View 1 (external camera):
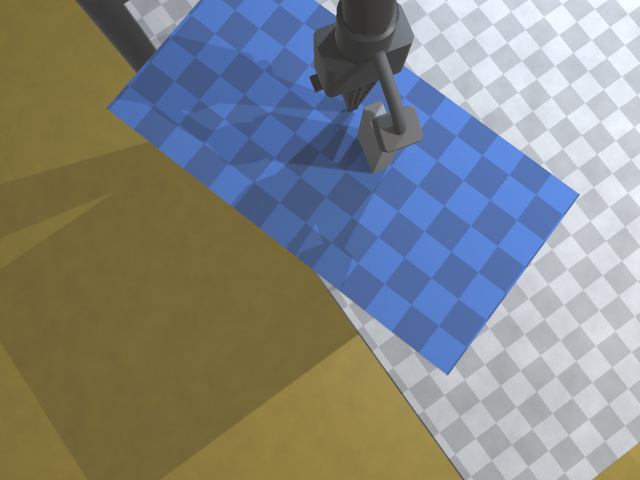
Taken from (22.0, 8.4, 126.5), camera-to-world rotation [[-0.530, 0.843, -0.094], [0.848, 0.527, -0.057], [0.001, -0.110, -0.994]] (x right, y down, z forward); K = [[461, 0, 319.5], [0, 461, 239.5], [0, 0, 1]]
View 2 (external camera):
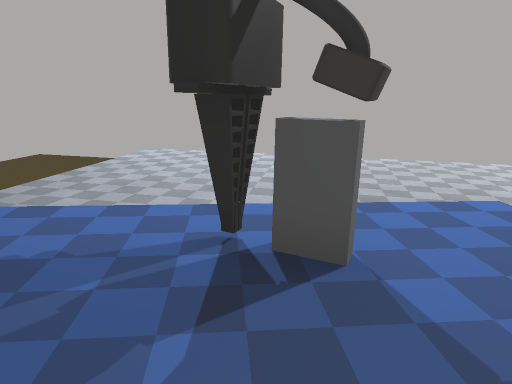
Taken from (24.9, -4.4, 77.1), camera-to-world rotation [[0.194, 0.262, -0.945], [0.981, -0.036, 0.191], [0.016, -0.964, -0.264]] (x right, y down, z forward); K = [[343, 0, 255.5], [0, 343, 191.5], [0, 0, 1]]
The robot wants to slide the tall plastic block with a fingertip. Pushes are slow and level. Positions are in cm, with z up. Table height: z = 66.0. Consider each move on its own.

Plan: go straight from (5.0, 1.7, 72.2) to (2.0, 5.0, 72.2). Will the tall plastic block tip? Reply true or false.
true

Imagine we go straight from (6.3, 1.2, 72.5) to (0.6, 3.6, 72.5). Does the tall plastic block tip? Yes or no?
Yes
